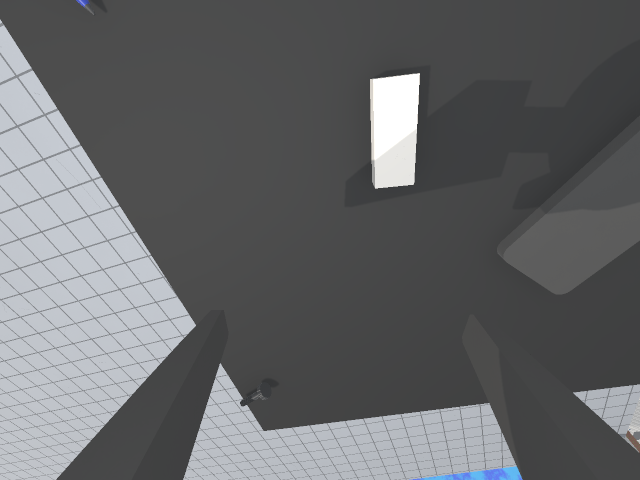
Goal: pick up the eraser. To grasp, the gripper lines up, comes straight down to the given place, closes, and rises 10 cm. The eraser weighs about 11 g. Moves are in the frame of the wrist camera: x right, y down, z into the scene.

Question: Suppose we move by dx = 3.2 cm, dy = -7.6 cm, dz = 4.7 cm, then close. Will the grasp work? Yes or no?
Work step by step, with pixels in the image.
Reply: Open fingertips: (308, 166) and (480, 168)
Their height above the table: 0.5 cm
Way in: clear.
The fingers overlap it by 0.7 cm from their tips.
Width at the pads: 2.3 cm
Once gripped, the pads press on it head-on.
Weight: about 11 g
Center of mass: (393, 134), 1.8 cm horizontally from the middle of where it's gripped
The pads can hold that.
Answer: Yes

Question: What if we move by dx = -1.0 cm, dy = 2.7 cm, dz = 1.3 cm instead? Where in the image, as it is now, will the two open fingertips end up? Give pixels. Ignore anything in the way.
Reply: (213, 371) and (428, 375)

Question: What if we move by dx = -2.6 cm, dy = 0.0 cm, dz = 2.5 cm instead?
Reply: (190, 307) and (387, 310)
